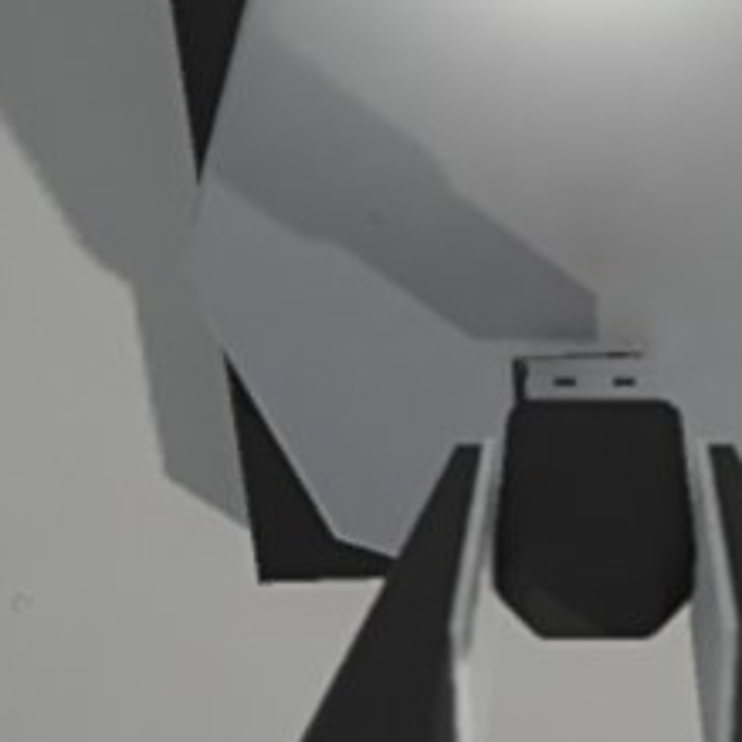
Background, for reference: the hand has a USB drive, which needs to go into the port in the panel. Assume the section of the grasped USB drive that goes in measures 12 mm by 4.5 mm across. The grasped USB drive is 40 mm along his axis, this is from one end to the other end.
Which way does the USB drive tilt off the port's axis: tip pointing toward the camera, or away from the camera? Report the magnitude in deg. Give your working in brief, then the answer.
Tip at (594, 379)
30 mm back along its center line: (594, 542)
If it were straight, that would be at (593, 519)
The difference has a component of 22.9 px away from the camera
At about 11.77 px/mm, that's 22.9 / 11.77 = 1.9 mm
Its back end leans asin(1.9 / 30) = 4° that way, so its tip points toward the camera
So: Toward, 4°
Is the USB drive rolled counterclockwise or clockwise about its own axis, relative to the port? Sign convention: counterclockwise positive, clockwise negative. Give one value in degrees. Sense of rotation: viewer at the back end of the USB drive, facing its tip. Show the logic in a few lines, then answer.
Across its tip, its midline runs from (529, 378) to (658, 379)
Matched to the port, that would run from (529, 381) to (658, 376)
So it's rolled about 3° clockwise
So: -3
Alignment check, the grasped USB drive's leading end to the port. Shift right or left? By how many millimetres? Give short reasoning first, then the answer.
Tip at (594, 379), port at (578, 379)
Gap along the axis ≈ 4.4 mm
Pushed straight in, it lands at (594, 362)
Its miss has a component of 15.7 px right
Scale that way ≈ 10.42 px/mm
Offset = 15.7 / 10.42 = 1.5 mm
So: Left, 1.5 mm
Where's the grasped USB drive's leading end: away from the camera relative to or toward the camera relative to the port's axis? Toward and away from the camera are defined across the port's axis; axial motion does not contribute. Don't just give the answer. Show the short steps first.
Tip at (594, 379), port at (578, 379)
Gap along the axis ≈ 4.4 mm
Pushed straight in, it lands at (594, 362)
Its miss has a component of 17.3 px toward the camera
Scale that way ≈ 9.8 px/mm
Offset = 17.3 / 9.8 = 1.8 mm
So: Toward
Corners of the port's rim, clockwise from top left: (510, 356), (643, 351), (644, 402), (513, 407)
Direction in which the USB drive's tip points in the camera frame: [0.00, -0.49, 0.87]
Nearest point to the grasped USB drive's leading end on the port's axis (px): (577, 396)
